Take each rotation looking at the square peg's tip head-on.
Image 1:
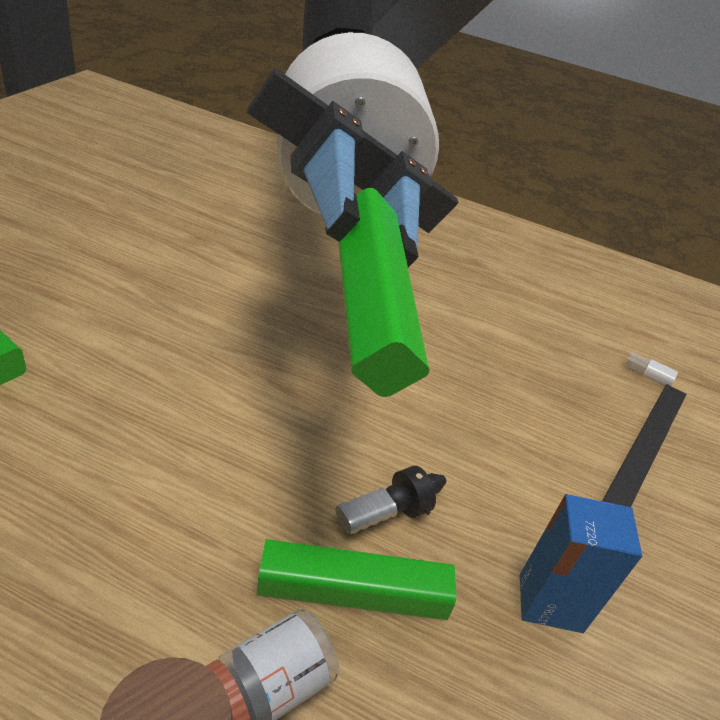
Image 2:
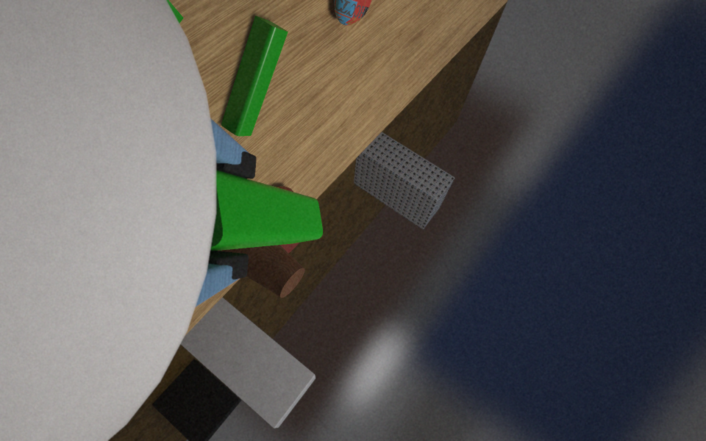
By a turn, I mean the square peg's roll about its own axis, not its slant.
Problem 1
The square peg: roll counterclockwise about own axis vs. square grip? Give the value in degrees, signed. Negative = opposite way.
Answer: -14
